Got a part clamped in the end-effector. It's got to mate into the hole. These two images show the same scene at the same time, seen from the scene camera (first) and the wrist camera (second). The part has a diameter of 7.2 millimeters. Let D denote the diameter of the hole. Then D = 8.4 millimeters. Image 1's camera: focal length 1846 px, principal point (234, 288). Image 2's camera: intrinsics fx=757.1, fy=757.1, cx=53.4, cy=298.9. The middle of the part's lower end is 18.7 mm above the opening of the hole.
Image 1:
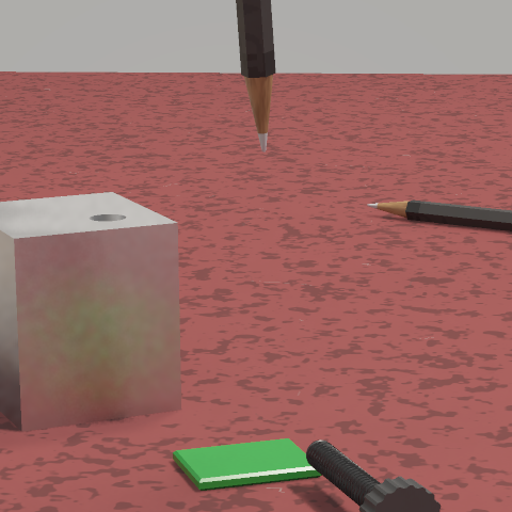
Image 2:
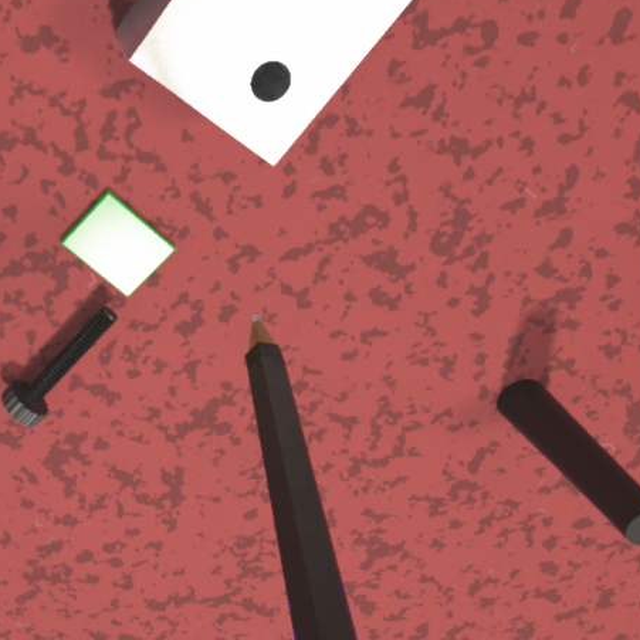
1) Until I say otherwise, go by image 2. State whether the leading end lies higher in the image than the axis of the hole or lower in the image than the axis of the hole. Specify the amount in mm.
43.3 mm lower
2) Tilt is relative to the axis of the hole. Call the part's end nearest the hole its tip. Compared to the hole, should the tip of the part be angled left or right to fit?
Left.
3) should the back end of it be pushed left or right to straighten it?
right
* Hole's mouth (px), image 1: (107, 217)
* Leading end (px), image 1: (264, 151)
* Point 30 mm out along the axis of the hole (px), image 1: (103, 85)
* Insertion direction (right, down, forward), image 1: [0.01, 0.97, 0.23]
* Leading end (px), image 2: (255, 315)
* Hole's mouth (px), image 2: (270, 81)
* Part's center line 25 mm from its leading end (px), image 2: (269, 381)
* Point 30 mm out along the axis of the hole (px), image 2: (317, 114)
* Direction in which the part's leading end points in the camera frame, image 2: [0.13, -0.45, 0.88]
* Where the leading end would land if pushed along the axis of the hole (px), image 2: (235, 277)
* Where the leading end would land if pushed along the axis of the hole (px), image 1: (264, 238)
